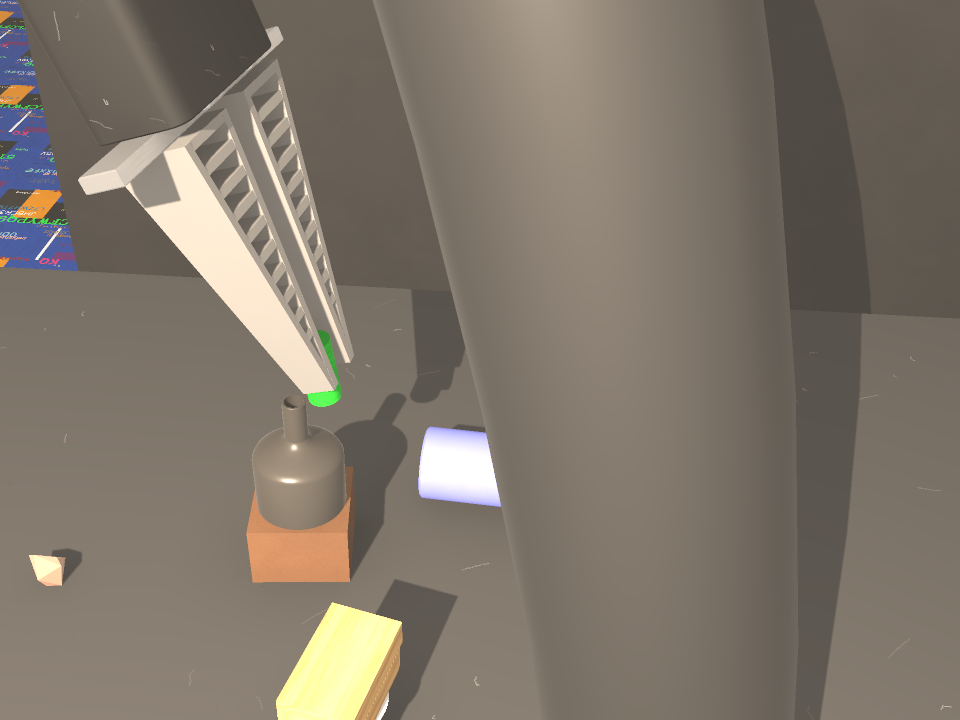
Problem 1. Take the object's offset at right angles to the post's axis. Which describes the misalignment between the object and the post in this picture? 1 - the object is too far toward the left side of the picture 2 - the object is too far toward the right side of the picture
2
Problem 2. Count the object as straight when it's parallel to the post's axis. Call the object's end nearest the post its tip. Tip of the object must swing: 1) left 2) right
1
